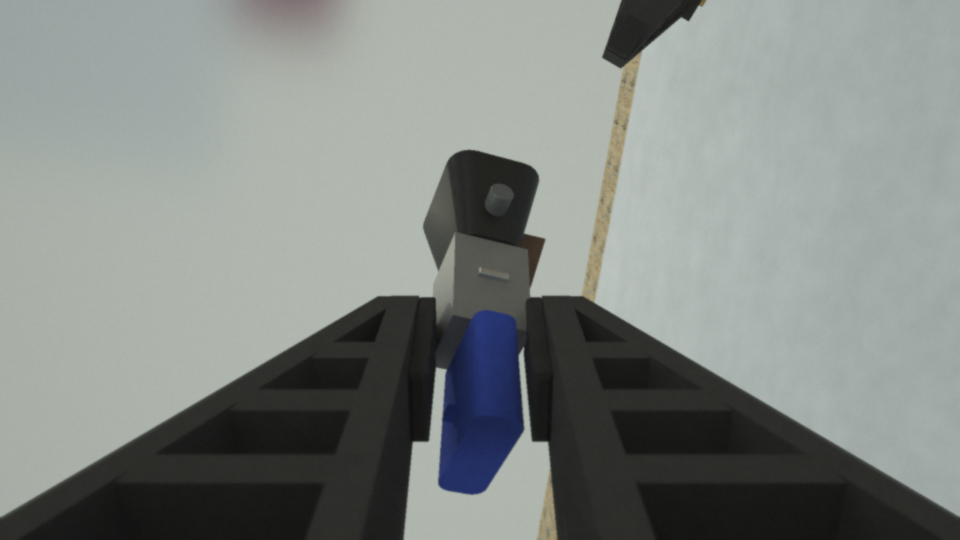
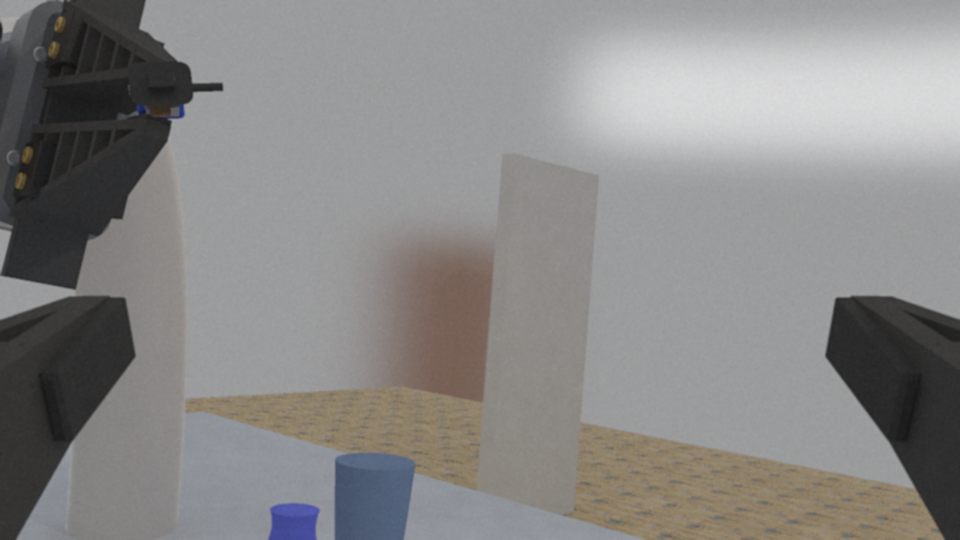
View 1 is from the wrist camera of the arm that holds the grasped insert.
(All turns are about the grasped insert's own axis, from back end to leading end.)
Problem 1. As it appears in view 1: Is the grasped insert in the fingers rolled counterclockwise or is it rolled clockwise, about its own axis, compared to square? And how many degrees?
18.3 deg clockwise
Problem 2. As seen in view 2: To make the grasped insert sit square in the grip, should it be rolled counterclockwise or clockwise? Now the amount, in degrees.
18.3 deg clockwise
